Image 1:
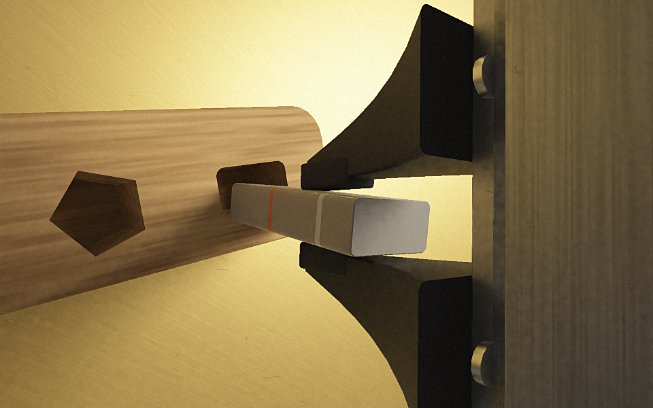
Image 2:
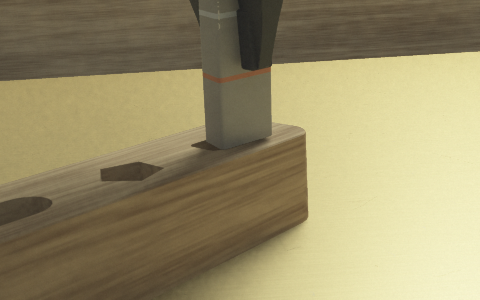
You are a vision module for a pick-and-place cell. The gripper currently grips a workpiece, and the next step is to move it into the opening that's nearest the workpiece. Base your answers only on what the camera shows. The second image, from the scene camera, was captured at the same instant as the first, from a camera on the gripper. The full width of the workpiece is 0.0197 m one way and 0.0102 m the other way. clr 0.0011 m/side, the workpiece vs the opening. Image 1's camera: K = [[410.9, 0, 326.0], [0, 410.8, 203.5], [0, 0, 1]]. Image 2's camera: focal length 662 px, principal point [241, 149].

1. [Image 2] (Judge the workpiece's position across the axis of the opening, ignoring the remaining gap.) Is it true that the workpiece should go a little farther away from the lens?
Yes
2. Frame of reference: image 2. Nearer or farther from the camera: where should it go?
farther
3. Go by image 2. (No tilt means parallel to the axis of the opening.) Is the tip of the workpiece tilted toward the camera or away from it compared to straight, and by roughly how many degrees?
Away from the camera, 7°
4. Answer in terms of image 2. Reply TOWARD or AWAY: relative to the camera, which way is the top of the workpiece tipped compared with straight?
TOWARD
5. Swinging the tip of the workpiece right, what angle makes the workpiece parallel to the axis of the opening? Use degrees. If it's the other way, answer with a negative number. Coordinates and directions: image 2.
1
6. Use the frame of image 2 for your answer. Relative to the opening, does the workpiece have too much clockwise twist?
Yes.
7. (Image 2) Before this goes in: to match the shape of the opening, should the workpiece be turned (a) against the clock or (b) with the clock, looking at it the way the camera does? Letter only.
a
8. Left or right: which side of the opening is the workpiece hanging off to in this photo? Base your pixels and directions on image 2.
right
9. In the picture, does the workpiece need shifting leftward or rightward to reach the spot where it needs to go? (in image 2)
It needs shifting leftward.
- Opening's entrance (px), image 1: [255, 186]
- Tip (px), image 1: [263, 202]
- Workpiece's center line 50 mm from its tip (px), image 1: [390, 226]
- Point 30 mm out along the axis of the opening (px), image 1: [321, 178]
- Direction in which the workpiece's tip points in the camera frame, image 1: [-0.59, -0.09, 0.80]
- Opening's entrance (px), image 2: [225, 140]
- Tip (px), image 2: [239, 138]
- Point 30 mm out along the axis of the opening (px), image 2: [219, 47]
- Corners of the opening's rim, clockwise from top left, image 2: [187, 146], [235, 130], [262, 135], [215, 151]
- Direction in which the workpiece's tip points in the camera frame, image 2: [0.03, 0.92, 0.39]
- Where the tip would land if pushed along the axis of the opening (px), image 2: [239, 142]
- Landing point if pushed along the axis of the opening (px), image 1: [261, 202]
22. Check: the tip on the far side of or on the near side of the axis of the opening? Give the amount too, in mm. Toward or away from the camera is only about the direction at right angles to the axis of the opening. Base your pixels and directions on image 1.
Far side, 2 mm
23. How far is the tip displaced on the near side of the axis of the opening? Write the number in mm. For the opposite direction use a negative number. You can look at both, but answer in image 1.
-2
